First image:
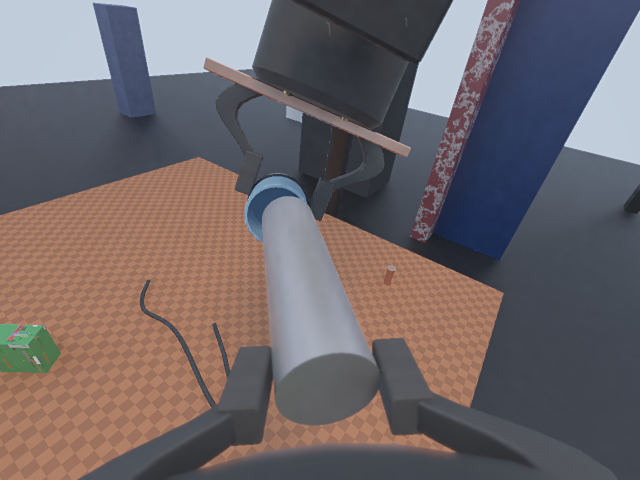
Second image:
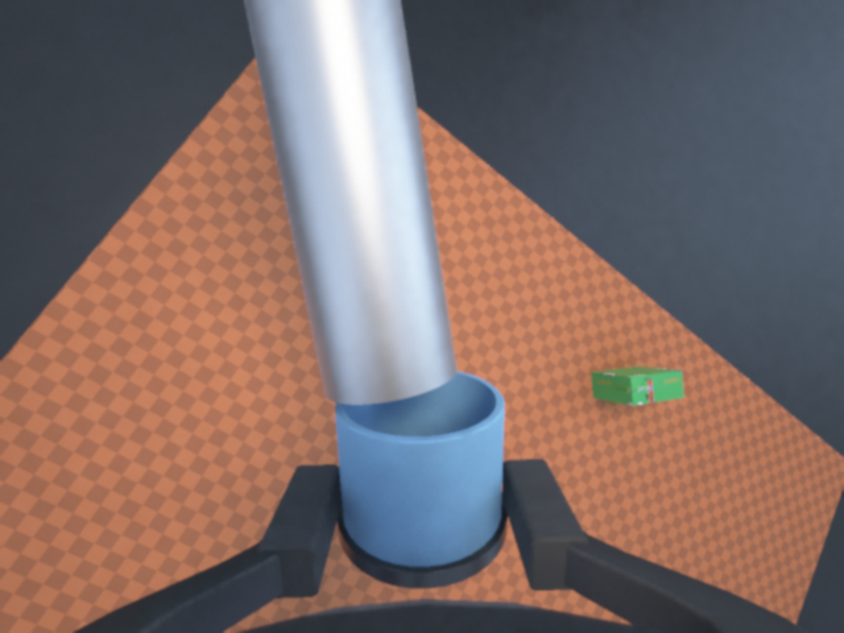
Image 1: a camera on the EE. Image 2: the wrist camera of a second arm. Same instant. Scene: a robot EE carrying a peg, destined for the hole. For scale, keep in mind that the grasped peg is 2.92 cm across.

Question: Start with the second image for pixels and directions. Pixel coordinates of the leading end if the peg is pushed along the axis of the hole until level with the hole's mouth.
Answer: [392, 400]
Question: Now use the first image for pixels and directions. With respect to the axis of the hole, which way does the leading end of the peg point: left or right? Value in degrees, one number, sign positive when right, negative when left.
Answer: -6.1
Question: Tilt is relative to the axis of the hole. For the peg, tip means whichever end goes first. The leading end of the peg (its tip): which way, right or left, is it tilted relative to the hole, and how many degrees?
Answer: Left, 6.1°
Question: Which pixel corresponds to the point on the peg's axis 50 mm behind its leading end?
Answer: [299, 267]
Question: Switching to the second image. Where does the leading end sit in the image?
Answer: [391, 378]
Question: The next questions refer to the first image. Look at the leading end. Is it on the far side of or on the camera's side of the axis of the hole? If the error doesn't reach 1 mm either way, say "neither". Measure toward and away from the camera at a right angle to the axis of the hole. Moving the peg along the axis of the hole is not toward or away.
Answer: neither
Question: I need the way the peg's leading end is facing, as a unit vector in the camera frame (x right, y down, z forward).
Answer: [-0.19, -0.47, 0.86]
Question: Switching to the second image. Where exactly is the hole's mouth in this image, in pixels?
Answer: [419, 397]
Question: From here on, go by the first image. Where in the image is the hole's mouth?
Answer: [276, 216]
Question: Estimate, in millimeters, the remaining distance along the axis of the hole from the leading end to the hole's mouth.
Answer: 5 mm
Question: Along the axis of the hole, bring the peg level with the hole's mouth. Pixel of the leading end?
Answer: [287, 217]
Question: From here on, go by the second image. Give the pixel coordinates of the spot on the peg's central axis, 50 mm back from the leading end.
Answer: [349, 142]
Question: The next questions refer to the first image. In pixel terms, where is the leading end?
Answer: [287, 220]
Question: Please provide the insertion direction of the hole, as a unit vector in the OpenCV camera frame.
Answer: [-0.10, -0.35, 0.93]
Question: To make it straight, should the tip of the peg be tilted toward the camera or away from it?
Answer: The tip should be tilted 7.5° away from the camera.
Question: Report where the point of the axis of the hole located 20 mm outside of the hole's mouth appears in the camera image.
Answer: [275, 226]
